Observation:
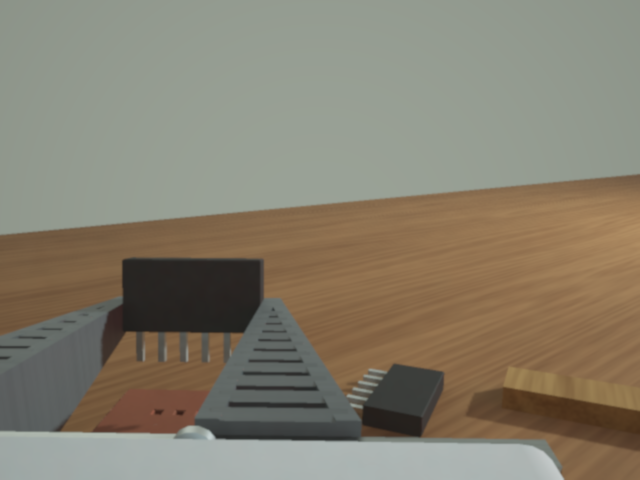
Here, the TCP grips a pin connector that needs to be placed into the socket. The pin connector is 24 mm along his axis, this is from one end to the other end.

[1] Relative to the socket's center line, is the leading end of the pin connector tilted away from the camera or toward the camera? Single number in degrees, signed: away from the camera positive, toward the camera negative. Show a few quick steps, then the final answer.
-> Leading end at (194, 361)
20 mm back along its center line: (194, 276)
If it were straight, that would be at (191, 278)
The difference has a component of 2.8 px away from the camera
At about 1.05 px/mm, that's 2.8 / 1.05 = 2.7 mm
Its top leans asin(2.7 / 20) = 8° that way, so its leading end points toward the camera
Answer: -8
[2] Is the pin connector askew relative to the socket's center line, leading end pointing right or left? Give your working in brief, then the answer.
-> Leading end at (194, 361)
20 mm back along its center line: (194, 276)
If it were straight, that would be at (191, 278)
The difference has a component of 3.0 px right
At about 4.48 px/mm, that's 3.0 / 4.48 = 0.7 mm
Its top leans asin(0.7 / 20) = 2° that way, so its leading end points left
Answer: left
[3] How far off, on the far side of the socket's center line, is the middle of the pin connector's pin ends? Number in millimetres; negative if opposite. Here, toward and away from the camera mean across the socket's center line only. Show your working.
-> Leading end at (194, 361), socket at (211, 413)
Gap along the axis ≈ 11.1 mm
Pushed straight in, it lands at (196, 405)
Its miss has a component of 8.9 px away from the camera
Scale that way ≈ 2.01 px/mm
Offset = 8.9 / 2.01 = 4.4 mm
Answer: 4.4
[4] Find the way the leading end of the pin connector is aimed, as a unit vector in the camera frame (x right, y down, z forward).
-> [-0.01, 1.00, 0.04]
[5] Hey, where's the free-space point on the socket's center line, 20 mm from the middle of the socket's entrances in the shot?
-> (209, 330)
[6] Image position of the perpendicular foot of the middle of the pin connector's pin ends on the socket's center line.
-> (210, 367)
